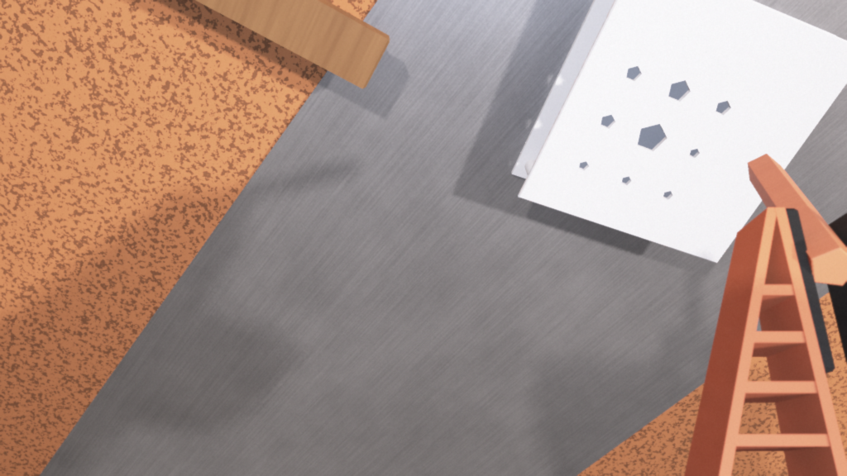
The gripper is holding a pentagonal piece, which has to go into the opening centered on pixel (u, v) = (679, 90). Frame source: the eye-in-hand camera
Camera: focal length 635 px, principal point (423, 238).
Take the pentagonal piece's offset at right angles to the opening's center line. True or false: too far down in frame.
False
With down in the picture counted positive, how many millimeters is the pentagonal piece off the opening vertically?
-5 mm
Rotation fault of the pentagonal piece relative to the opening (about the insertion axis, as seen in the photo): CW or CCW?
CCW
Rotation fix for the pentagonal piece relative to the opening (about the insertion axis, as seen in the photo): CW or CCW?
CW
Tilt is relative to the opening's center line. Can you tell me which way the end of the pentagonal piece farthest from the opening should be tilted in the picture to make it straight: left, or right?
Right
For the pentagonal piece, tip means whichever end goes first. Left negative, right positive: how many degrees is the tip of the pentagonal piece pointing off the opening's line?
14°
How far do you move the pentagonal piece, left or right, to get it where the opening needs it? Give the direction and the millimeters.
7 mm right
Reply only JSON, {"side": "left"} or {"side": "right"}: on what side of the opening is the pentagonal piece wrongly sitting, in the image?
{"side": "left"}
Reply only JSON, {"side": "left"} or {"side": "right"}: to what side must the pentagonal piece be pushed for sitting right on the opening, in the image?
{"side": "right"}
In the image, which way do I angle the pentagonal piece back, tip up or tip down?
Tip up
